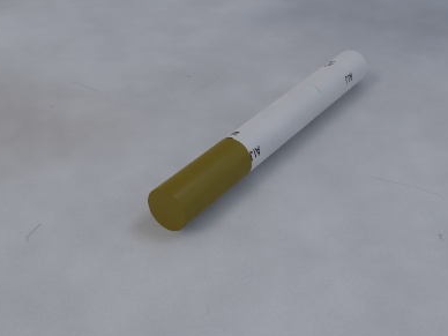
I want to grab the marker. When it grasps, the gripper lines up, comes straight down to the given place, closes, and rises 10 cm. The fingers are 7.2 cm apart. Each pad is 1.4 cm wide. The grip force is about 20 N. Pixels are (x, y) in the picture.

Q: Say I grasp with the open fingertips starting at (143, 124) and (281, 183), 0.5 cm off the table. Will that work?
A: Yes
